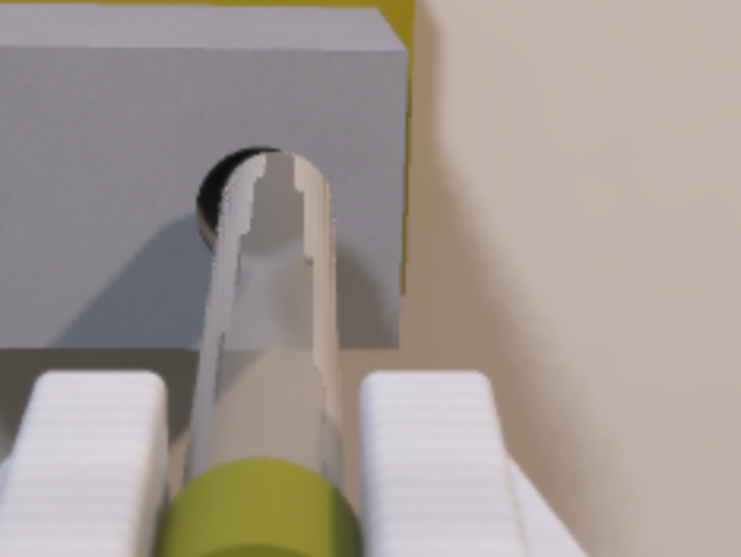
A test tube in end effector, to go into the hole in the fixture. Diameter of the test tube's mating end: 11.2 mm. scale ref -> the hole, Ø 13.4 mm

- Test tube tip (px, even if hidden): (277, 203)
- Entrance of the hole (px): (259, 210)
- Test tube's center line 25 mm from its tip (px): (273, 281)
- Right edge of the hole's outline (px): (323, 210)
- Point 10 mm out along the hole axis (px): (261, 230)
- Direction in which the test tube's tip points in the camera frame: [0.00, -0.37, 0.93]
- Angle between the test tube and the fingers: 0°
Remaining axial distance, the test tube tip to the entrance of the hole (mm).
Can't tell exactly from nearly end-on: probably 0 to 16 mm. A side view would settle it.
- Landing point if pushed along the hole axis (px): (275, 188)
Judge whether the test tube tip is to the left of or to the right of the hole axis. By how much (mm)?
1.6 mm right
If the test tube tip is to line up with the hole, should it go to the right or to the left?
Left
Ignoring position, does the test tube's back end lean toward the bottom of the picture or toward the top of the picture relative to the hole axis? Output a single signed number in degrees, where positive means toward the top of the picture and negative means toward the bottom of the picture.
-5
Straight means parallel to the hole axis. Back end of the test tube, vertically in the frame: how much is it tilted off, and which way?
5°, down
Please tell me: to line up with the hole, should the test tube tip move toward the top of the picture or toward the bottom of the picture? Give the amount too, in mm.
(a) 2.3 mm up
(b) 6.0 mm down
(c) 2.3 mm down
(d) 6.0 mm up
c
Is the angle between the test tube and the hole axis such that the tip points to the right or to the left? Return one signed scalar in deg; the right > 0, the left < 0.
+2
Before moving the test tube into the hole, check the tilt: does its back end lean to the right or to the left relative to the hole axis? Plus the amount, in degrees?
2° left
